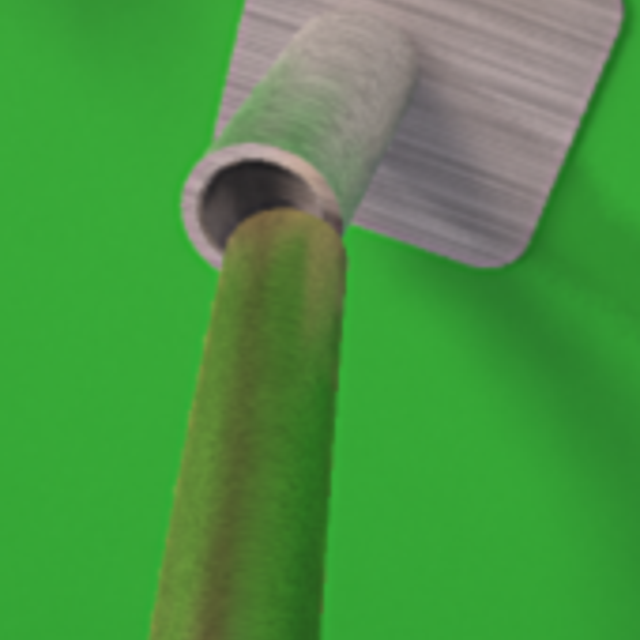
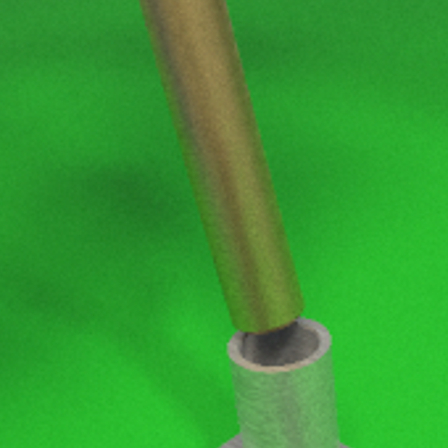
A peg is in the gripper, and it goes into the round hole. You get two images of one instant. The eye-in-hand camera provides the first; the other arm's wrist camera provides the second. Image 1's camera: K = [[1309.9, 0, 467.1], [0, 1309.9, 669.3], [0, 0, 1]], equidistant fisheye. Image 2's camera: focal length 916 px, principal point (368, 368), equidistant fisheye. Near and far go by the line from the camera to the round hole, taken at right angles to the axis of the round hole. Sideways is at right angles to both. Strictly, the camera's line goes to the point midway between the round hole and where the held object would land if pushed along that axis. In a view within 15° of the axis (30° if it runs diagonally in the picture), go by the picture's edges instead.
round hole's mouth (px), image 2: (279, 342)

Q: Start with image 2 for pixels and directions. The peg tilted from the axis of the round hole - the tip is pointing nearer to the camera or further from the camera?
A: nearer

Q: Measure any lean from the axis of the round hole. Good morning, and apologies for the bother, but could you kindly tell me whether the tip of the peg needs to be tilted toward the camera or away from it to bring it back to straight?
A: Away
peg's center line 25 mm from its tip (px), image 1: (268, 383)
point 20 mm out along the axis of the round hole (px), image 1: (207, 306)
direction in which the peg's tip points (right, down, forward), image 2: [0.21, 0.86, 0.46]
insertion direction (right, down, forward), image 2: [0.05, 0.83, 0.56]
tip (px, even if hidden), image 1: (286, 256)
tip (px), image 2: (270, 319)
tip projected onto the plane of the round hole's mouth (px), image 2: (271, 330)

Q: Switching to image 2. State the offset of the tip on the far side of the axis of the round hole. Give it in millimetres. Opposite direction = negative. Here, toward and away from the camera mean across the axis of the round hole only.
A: +5.1

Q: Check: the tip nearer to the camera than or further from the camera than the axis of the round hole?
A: further
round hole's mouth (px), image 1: (260, 217)
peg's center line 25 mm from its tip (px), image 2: (236, 200)
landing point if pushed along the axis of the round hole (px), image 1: (292, 246)
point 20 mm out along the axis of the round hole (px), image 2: (268, 250)
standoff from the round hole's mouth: 2.4 mm

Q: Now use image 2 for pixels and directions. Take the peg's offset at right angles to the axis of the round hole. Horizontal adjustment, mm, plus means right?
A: 1.2 mm

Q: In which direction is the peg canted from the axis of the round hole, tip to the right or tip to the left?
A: right

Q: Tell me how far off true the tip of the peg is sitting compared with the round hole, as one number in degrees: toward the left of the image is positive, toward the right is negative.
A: -9°
